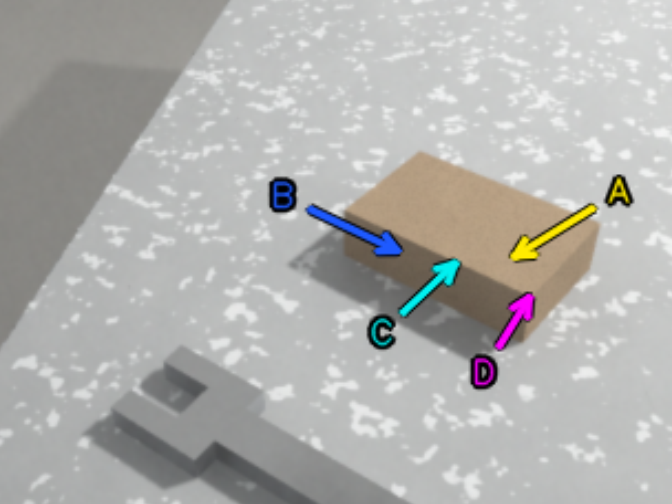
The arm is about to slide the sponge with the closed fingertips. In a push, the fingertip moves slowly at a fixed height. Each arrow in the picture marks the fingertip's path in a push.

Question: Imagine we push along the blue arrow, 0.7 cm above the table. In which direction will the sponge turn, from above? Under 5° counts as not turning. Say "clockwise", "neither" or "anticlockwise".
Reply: anticlockwise
